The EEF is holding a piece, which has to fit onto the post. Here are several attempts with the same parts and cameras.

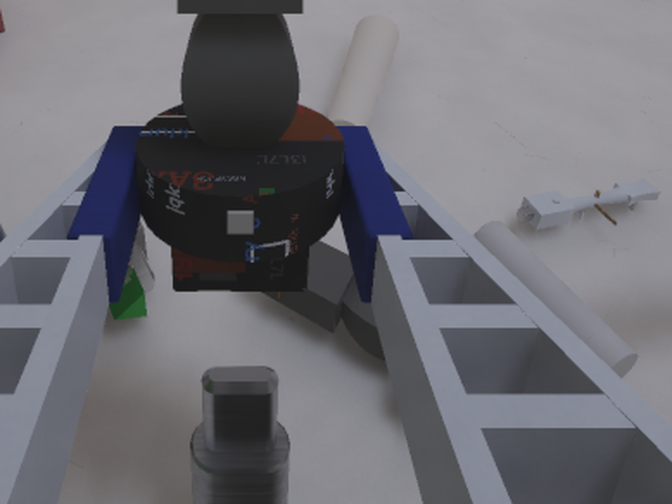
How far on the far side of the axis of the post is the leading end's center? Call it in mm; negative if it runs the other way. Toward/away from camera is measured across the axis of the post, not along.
0
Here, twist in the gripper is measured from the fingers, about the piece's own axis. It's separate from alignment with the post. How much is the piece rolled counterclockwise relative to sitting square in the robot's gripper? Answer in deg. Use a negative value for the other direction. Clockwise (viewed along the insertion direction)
0
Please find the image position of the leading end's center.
(240, 263)

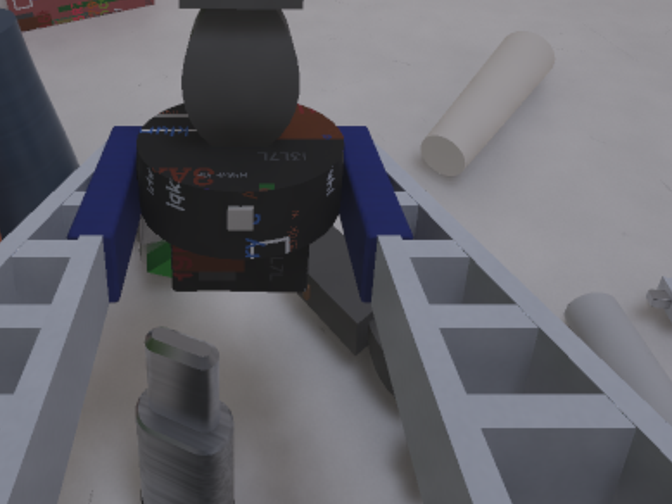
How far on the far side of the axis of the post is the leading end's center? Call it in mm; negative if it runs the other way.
-1
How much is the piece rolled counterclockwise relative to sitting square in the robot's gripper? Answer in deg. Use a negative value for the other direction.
0
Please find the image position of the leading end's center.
(239, 263)

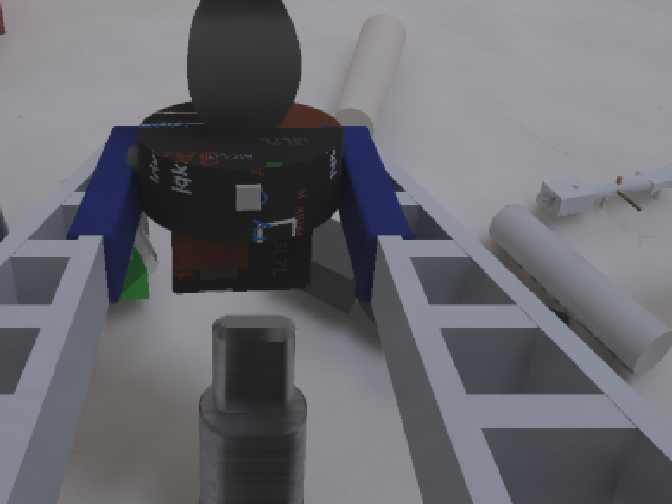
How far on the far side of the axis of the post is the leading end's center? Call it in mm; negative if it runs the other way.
0
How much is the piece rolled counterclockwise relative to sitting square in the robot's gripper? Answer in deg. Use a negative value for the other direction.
4
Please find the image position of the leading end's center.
(239, 266)

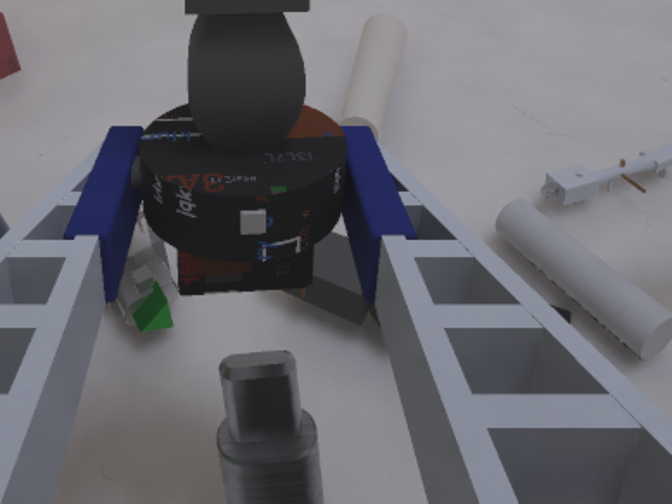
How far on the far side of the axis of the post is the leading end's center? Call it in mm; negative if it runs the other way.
-2
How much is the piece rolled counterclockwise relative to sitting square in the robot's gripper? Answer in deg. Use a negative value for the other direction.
5
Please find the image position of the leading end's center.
(243, 263)

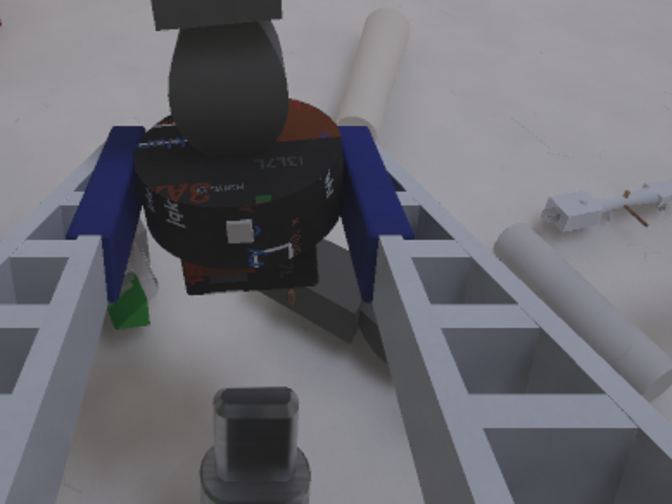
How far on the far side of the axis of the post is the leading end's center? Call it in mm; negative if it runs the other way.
11
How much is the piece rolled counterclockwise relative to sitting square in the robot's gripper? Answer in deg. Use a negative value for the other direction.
0
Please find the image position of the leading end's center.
(251, 260)

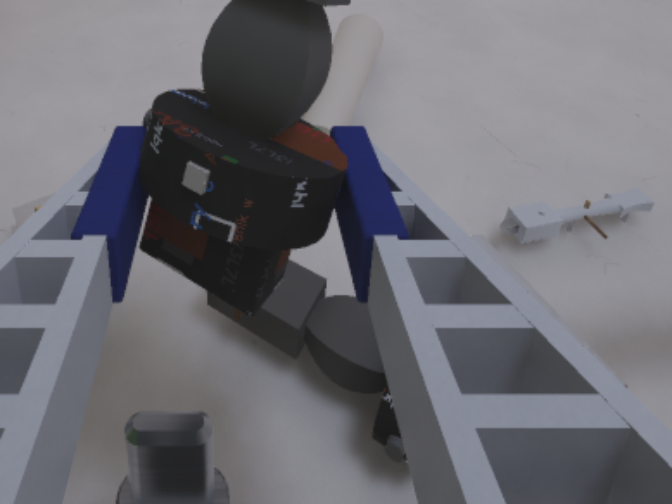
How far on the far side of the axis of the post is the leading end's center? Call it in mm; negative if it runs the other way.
9
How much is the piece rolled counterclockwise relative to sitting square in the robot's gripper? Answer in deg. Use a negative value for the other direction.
-27
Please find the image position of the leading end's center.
(211, 264)

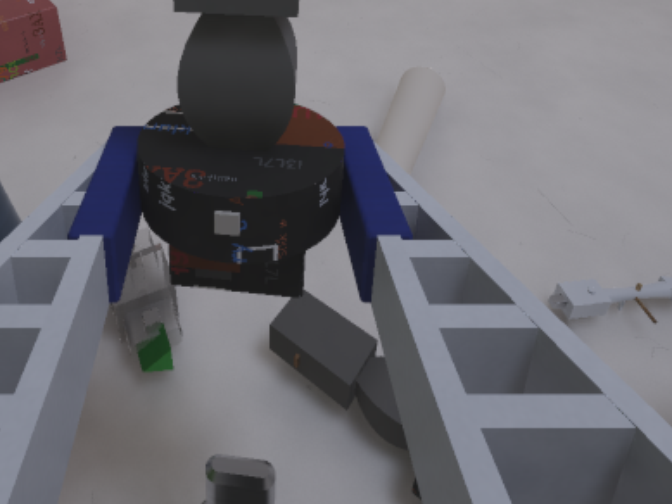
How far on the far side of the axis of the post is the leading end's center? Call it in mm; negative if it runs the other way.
0
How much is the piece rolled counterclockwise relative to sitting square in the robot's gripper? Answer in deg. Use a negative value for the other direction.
-7
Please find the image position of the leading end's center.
(239, 262)

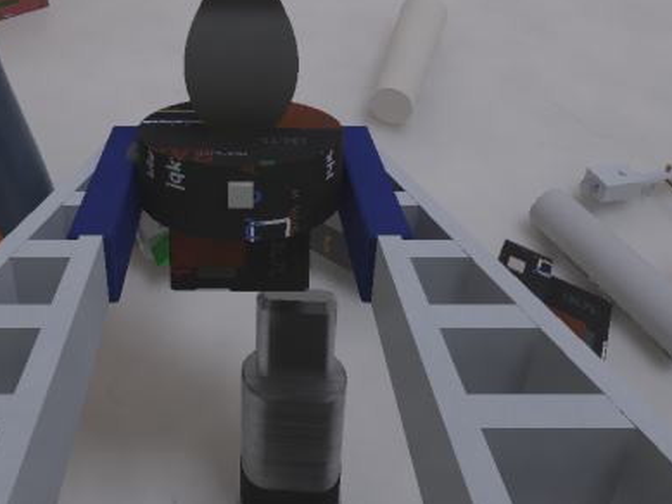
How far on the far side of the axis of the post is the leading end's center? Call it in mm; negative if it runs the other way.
-4
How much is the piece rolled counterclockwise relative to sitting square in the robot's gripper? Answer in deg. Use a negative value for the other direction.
0
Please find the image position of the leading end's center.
(239, 266)
